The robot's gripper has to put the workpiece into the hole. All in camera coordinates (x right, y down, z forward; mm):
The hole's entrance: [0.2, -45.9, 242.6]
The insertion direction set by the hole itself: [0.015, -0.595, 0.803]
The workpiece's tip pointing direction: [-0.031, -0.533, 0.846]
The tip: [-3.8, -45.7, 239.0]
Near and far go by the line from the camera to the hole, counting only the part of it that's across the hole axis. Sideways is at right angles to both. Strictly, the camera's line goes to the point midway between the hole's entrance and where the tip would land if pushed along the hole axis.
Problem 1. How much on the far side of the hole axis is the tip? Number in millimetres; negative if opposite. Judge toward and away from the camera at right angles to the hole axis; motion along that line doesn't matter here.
-1.9

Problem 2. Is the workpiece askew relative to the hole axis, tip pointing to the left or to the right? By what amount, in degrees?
2° left

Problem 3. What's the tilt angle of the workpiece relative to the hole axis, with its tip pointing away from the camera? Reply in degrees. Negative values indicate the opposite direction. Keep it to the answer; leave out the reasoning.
4

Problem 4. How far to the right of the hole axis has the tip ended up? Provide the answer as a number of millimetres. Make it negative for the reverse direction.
-4.1
